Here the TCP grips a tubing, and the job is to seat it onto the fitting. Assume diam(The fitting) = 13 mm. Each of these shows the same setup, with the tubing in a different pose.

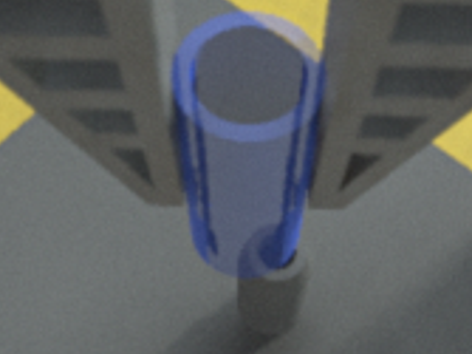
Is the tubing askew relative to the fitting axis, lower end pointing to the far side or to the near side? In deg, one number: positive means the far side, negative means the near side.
0
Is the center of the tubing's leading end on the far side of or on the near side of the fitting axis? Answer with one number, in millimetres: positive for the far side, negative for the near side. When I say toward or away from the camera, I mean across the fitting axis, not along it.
1.9
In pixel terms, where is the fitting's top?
(276, 251)
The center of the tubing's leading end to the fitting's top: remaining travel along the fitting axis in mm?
4.6 mm

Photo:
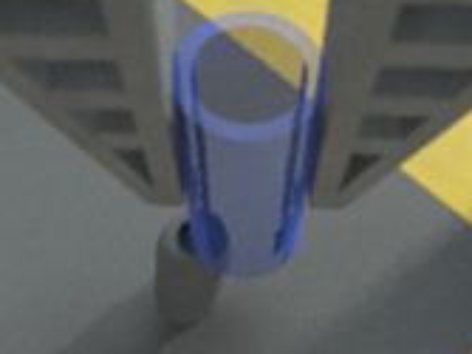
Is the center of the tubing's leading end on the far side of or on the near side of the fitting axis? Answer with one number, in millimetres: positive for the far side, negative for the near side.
2.8
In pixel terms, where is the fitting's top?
(196, 236)
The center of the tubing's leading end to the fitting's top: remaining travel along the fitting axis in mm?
1.0 mm

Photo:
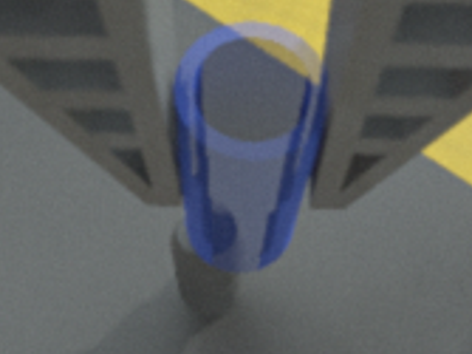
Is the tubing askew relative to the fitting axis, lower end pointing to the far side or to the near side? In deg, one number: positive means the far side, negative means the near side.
4
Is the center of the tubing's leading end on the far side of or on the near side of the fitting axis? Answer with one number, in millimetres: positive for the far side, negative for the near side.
-0.3
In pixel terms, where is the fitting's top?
(206, 228)
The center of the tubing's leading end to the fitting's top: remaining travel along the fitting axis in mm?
3.1 mm

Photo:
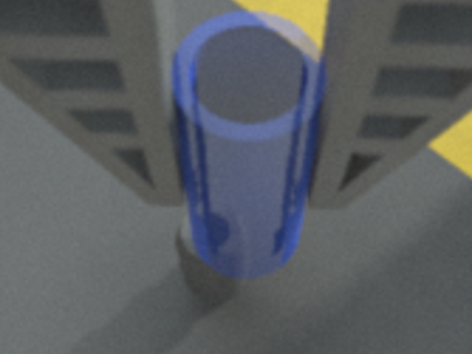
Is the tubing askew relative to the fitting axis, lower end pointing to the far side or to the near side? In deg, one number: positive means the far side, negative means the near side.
-6
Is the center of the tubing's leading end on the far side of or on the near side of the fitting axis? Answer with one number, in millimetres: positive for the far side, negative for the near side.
-1.9
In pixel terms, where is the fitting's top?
(210, 230)
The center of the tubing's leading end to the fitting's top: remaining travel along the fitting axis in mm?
6.7 mm

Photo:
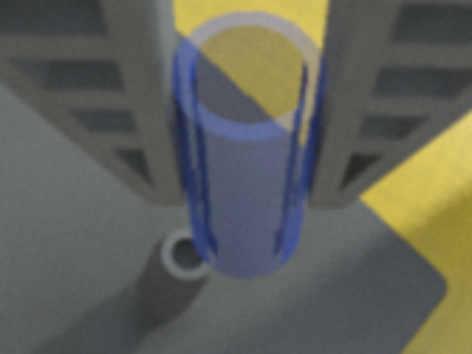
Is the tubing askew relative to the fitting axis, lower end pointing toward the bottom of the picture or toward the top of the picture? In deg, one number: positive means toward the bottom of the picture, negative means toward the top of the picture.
4
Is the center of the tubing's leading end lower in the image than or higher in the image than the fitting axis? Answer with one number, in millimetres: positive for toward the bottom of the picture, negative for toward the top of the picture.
3.0
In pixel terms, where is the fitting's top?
(188, 253)
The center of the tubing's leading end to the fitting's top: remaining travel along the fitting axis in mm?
25.5 mm

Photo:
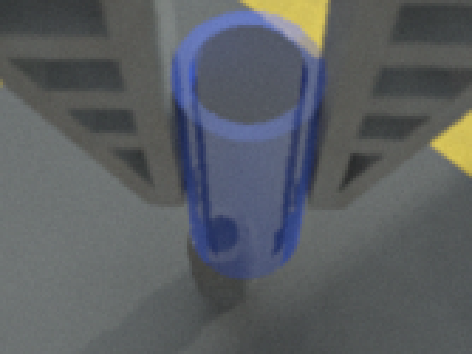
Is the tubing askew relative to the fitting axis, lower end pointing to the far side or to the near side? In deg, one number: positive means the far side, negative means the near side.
-5
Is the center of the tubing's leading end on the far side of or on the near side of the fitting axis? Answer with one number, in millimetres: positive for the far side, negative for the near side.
-2.2
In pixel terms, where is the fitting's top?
(220, 233)
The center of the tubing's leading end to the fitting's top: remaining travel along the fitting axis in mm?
8.5 mm

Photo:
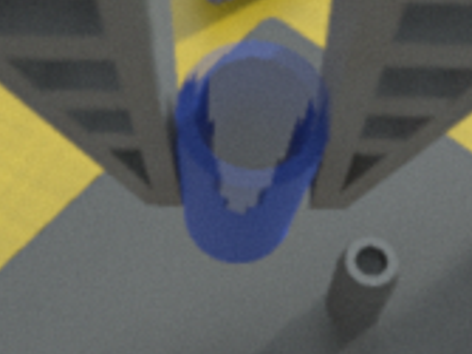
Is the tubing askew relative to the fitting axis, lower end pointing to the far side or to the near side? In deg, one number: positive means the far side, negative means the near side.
9
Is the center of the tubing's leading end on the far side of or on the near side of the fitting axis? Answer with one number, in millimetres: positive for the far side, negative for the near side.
-8.1
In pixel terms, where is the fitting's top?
(371, 260)
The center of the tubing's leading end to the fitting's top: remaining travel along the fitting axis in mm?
28.5 mm

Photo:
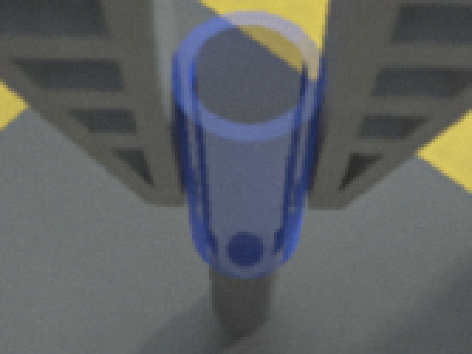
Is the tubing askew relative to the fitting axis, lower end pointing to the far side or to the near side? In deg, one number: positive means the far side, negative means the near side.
0
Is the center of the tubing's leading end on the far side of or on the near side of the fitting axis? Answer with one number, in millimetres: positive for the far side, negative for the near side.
0.0
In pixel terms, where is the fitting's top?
(245, 249)
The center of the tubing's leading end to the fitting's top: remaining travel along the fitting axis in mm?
9.3 mm
